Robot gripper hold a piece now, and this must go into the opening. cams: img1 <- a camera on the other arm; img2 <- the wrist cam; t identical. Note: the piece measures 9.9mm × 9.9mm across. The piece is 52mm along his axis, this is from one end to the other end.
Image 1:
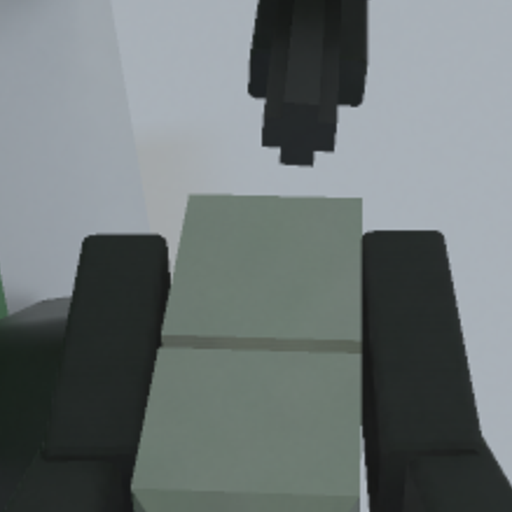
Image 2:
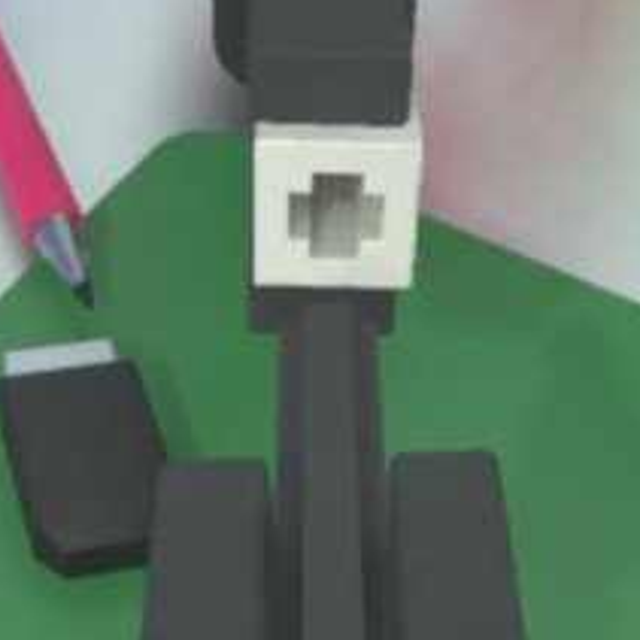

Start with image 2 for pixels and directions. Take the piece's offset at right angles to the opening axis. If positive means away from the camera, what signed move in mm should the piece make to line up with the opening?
+1.4 mm
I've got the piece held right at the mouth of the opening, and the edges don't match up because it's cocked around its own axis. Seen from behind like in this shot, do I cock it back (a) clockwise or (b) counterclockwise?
a
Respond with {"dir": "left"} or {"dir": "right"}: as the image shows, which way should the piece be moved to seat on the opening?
{"dir": "right"}
